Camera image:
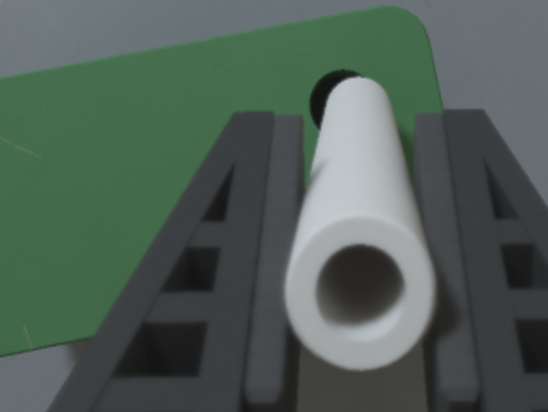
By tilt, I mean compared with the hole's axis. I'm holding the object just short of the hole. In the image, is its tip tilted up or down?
Up
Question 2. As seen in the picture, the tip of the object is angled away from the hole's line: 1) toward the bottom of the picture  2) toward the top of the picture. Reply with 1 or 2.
2
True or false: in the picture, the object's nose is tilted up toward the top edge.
True
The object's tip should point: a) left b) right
a
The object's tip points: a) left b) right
b
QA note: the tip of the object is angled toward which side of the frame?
Right
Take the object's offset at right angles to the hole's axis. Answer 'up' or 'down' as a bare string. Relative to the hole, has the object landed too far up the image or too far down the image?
down
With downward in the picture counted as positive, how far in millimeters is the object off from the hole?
+1.0 mm
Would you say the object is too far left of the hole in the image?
No
